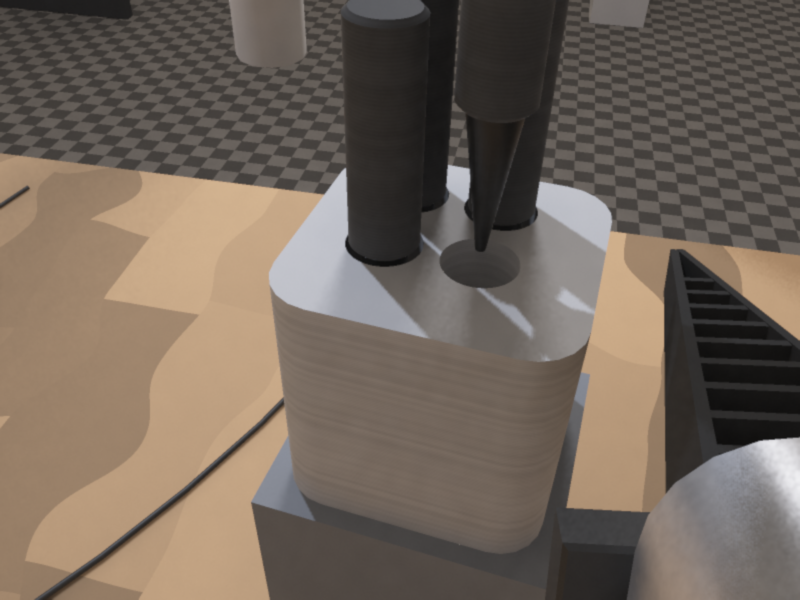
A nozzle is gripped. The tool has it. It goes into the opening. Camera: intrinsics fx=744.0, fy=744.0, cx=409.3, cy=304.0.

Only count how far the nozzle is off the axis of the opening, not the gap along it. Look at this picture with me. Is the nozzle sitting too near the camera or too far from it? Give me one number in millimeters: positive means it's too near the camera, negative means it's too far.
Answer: -2 mm
